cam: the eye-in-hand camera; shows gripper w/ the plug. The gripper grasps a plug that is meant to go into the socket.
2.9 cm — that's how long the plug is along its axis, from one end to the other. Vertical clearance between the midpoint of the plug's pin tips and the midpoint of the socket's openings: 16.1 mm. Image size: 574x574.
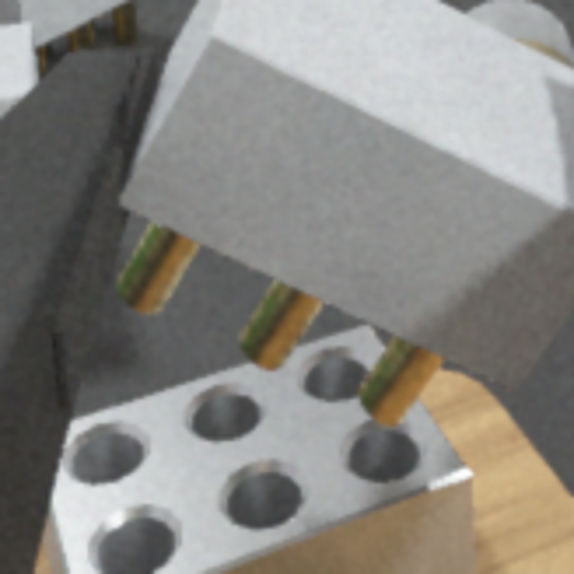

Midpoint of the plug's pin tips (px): [270, 302]
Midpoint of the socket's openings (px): [244, 450]
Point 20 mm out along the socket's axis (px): [228, 264]
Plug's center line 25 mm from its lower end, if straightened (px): [250, 54]
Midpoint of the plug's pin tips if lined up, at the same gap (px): [231, 301]
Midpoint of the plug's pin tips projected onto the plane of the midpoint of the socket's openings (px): [281, 452]
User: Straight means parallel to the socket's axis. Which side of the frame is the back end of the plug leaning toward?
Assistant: Right
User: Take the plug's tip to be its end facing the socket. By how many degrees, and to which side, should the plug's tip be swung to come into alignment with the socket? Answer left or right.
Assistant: 30 degrees, right
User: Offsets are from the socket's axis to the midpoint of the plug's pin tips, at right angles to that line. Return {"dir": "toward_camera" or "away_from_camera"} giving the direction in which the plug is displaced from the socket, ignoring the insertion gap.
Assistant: {"dir": "toward_camera"}
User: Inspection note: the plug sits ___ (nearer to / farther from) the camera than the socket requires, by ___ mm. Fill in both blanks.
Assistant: Nearer to, 1 mm
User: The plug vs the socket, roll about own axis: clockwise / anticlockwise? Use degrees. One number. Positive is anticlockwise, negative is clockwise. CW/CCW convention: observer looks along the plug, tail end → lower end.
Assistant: -24
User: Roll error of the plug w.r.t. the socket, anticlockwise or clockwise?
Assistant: Clockwise
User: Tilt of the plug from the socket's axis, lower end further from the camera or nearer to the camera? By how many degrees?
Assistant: Further, 10°
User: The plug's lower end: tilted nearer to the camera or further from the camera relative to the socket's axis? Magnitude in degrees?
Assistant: Further, 10°
